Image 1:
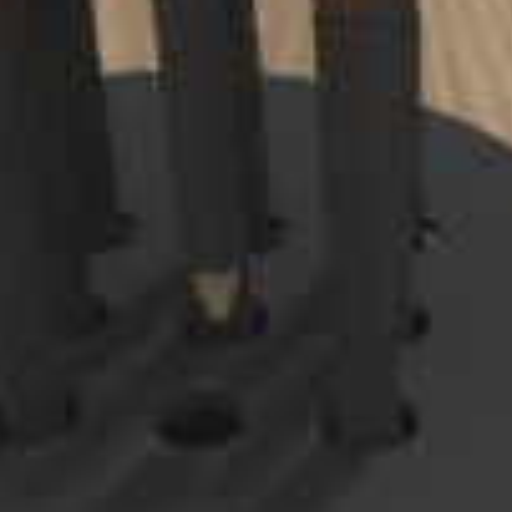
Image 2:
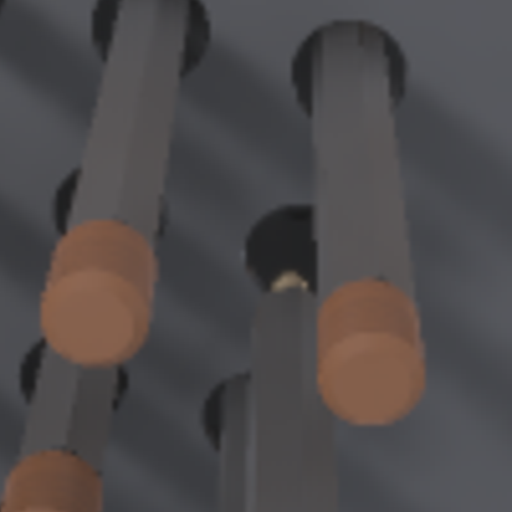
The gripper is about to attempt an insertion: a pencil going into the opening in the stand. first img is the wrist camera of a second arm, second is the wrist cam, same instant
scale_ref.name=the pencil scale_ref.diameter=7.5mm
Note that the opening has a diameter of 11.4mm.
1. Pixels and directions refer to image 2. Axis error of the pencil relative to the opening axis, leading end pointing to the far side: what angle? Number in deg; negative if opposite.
0
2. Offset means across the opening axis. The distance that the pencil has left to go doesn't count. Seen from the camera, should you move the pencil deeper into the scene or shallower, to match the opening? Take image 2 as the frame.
Deeper
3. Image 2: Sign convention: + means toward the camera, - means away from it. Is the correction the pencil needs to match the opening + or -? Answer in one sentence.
The correction is -.
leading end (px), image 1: (220, 331)
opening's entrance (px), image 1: (200, 419)
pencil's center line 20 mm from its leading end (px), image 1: (205, 179)
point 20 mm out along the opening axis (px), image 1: (184, 275)
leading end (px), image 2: (290, 273)
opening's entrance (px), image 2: (300, 255)
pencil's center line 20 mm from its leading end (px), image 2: (290, 372)
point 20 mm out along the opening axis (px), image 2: (301, 346)
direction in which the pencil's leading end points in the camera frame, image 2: [0.00, -0.49, 0.87]
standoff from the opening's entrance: 11.3 mm
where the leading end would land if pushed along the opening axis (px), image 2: (290, 225)
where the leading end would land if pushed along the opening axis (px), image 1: (228, 410)
